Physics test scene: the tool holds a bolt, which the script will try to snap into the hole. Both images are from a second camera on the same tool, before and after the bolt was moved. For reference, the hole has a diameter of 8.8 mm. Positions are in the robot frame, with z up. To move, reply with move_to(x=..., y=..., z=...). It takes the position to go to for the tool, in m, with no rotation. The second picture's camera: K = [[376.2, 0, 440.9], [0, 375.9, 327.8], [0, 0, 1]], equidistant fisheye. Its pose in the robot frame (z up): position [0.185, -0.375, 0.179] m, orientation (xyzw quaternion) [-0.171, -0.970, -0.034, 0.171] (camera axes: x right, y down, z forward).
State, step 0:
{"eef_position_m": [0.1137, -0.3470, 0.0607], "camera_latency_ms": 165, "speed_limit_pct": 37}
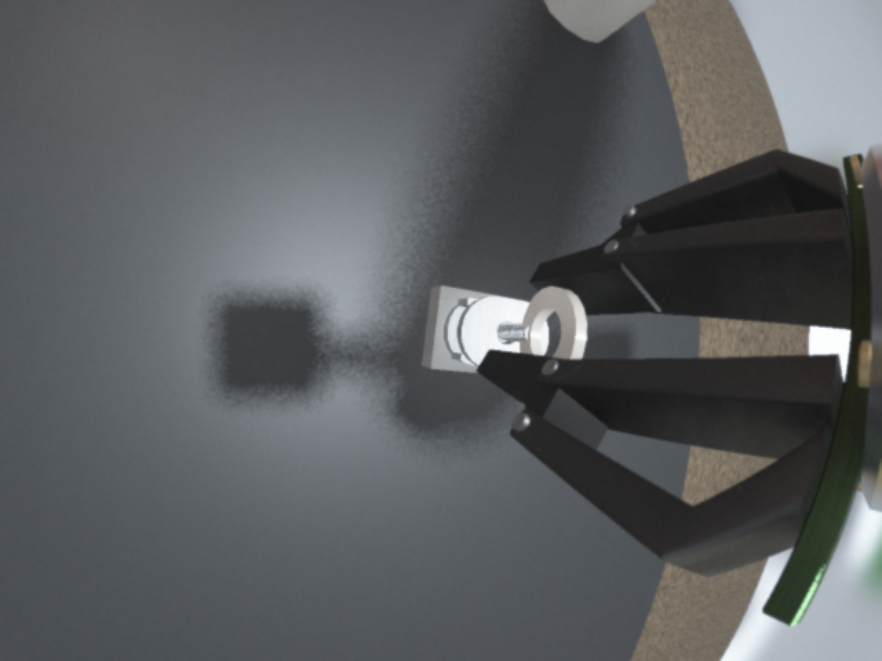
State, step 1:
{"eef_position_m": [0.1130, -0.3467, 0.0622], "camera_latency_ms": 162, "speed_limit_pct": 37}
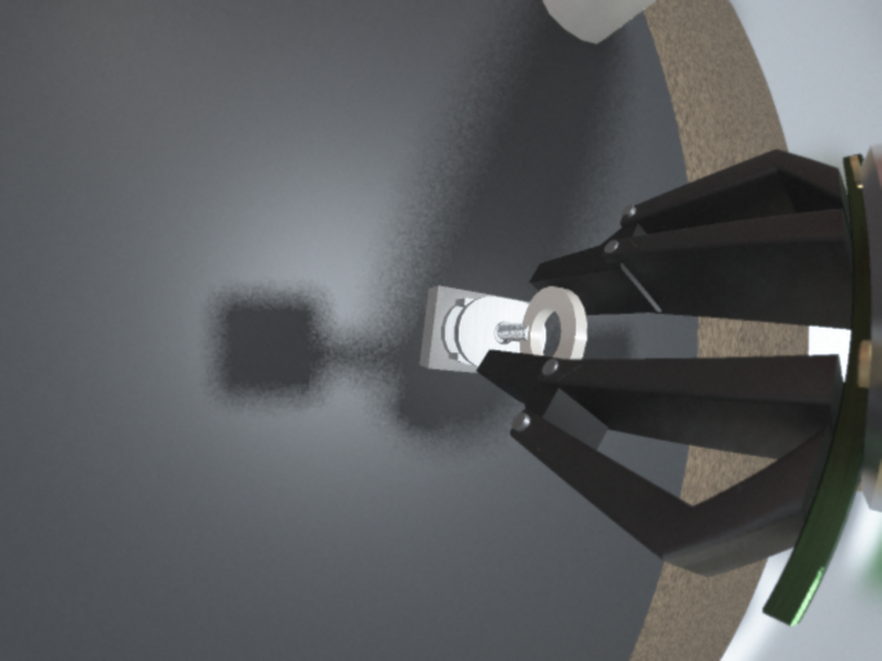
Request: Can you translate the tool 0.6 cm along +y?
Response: move_to(x=0.1130, y=-0.3407, z=0.0622)

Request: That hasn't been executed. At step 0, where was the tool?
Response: [0.1137, -0.3470, 0.0607]

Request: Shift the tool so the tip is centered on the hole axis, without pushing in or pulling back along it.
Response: move_to(x=0.1120, y=-0.3452, z=0.0622)
